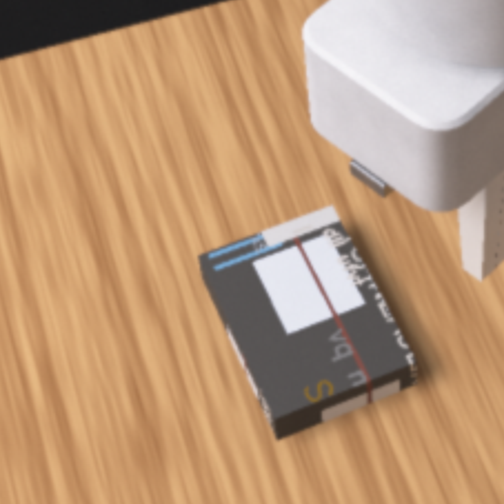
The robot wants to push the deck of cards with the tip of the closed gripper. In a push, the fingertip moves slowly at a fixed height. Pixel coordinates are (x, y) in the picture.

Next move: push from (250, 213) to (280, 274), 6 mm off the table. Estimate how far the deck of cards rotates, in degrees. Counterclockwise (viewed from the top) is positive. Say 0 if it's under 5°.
0
